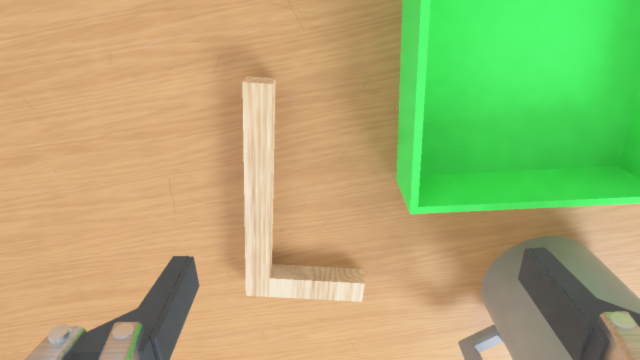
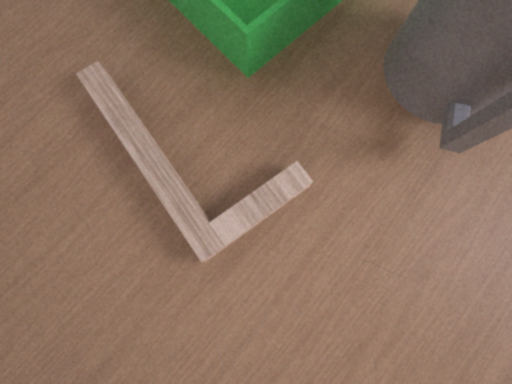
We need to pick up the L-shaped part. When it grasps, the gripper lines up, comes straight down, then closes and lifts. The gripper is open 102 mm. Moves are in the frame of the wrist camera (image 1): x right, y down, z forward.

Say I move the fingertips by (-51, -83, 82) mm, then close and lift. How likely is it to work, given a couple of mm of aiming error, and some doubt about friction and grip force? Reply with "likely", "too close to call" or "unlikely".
too close to call

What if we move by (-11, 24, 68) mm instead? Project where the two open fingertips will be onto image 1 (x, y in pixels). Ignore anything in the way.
(217, 287) and (428, 283)

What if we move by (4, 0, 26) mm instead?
(228, 255) and (497, 249)

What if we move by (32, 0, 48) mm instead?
(305, 245) and (539, 240)

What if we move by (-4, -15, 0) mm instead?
(183, 221) and (506, 214)
